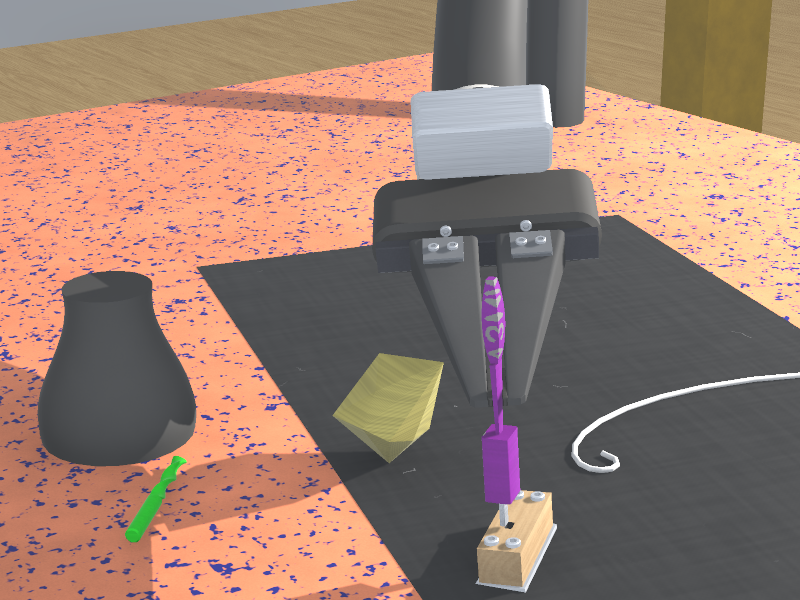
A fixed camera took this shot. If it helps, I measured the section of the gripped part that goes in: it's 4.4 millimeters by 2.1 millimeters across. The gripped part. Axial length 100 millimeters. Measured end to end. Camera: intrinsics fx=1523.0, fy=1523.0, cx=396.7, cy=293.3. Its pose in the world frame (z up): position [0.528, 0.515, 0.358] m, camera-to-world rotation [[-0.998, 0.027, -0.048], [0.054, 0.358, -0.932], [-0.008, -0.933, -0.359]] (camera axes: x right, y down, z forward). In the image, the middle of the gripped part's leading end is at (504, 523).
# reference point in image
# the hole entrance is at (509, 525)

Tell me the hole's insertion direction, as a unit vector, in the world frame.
[-0.07, 0.03, -1.00]
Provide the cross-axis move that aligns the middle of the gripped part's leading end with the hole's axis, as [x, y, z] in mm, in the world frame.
[-2.1, -1.2, 0.1]
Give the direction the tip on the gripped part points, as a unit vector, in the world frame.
[-0.06, 0.03, -1.00]
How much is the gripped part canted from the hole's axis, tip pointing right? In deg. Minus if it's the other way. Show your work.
Tip at (504, 523)
50 mm back along its center line: (497, 404)
If it were straight, that would be at (496, 404)
The difference has a component of 1.5 px right
At about 2.68 px/mm, that's 1.5 / 2.68 = 0.6 mm
Its tail end leans asin(0.6 / 50) = 1° that way, so its tip points left
So: -1
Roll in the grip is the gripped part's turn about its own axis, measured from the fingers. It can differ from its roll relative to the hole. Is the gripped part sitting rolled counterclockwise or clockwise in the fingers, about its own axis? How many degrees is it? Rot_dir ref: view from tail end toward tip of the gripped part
Unclear from this view: probably between 52° clockwise and 11° clockwise. A closer look or another angle would help.
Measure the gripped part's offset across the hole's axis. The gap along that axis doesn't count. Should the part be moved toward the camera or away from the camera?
away from the camera
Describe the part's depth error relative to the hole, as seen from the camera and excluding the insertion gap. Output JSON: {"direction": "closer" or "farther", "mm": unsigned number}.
{"direction": "closer", "mm": 1.3}
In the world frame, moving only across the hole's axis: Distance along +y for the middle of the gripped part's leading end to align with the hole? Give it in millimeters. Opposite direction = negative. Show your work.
Move right ≈ 1.9 mm, along [-0.99, 0.09, 0.07]
Move farther from the camera ≈ 1.3 mm, along [-0.09, -1.00, -0.02]
y: 1.9 × 0.09 + 1.3 × -1.0 = -1.1 mm
So: -1.1
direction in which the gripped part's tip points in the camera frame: [0.07, 0.94, 0.33]
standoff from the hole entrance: 1.5 mm
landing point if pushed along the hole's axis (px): (504, 527)
